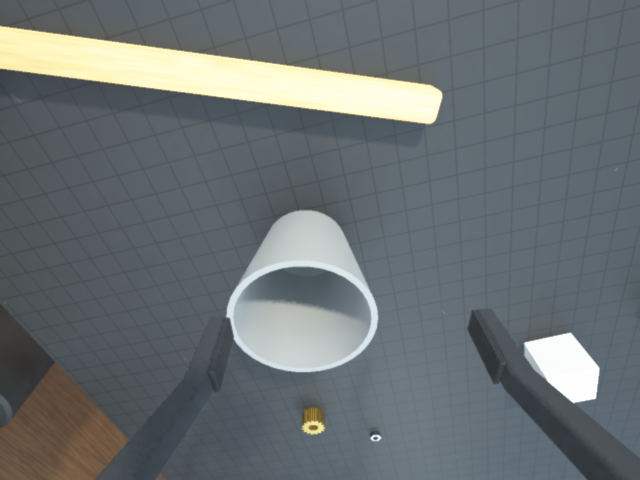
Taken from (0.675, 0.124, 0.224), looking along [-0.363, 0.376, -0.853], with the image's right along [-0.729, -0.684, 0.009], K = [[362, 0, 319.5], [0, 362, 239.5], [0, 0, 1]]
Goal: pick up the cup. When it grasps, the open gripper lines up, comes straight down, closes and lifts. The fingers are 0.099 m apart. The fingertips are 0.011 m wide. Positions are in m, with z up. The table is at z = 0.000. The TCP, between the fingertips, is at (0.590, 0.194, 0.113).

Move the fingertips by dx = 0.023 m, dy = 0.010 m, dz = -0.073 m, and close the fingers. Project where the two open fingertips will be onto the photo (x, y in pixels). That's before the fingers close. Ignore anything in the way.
(214, 223) and (385, 217)

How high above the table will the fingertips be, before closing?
0.039 m

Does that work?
No

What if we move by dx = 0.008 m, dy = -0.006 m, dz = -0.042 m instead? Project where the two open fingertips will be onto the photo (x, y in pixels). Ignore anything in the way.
(244, 251) and (440, 245)

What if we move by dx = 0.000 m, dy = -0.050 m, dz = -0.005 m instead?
(312, 246) and (574, 238)
